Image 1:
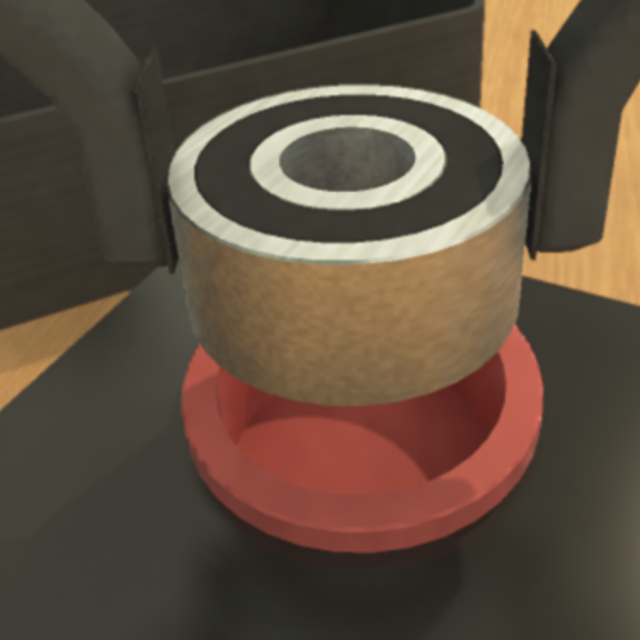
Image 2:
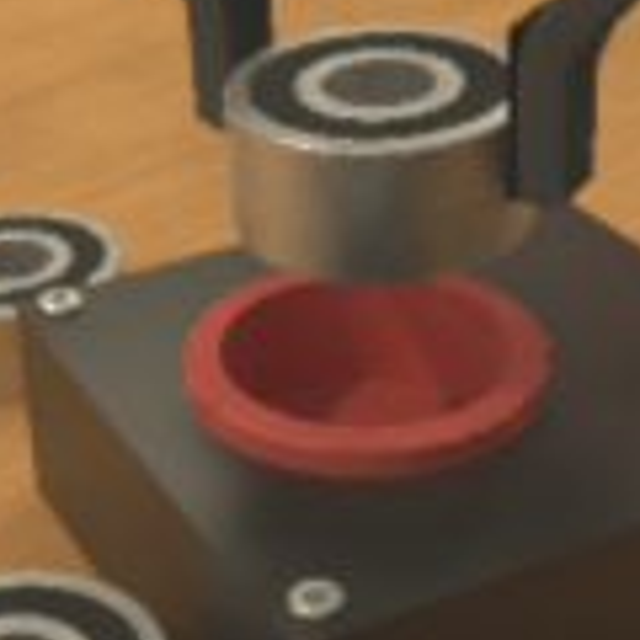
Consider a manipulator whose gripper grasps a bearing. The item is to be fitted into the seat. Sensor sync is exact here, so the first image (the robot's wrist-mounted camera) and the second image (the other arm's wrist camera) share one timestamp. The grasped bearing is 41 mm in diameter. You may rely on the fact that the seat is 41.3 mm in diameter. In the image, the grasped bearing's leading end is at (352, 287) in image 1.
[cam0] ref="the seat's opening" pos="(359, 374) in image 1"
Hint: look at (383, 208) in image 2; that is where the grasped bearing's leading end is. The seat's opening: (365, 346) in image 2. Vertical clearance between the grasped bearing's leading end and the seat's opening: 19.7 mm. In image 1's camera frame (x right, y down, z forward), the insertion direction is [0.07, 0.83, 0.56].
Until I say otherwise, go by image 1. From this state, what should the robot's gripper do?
Move the bearing 0.004 m away from the camera. Then push it straight in.
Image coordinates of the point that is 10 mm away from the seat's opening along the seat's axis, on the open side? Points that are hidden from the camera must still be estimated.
(356, 321)
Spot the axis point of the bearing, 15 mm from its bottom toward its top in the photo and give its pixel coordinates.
(348, 184)
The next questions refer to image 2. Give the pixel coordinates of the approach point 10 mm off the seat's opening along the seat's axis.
(365, 284)
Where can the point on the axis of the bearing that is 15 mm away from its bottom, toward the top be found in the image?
(380, 107)
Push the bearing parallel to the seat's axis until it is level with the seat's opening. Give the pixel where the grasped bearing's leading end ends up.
(382, 332)
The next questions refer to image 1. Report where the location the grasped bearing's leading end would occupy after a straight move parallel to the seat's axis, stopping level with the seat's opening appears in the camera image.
(359, 397)
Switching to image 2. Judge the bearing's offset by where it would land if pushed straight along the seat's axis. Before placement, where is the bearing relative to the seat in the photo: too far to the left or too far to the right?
It's too far to the right.
